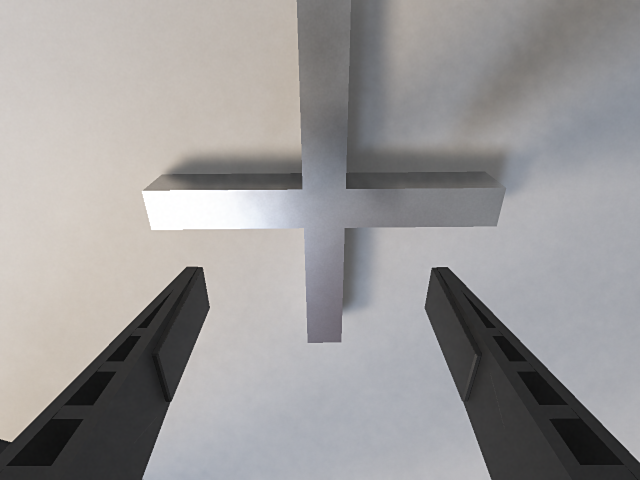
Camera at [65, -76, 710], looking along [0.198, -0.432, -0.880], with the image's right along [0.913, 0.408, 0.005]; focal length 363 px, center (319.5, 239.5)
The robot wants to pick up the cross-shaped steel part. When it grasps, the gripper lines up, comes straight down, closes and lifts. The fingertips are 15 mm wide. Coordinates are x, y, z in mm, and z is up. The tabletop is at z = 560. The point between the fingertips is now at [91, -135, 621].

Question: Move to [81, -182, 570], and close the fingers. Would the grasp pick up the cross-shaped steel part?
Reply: No

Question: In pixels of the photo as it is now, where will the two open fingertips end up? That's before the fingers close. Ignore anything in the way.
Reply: [189, 290] and [329, 291]
